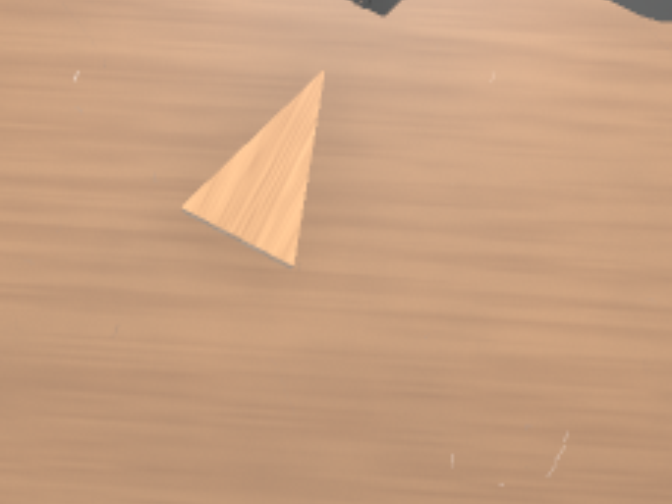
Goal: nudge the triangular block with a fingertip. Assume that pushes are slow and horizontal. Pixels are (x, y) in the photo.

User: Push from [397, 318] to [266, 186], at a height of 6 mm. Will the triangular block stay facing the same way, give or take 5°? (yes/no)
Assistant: no
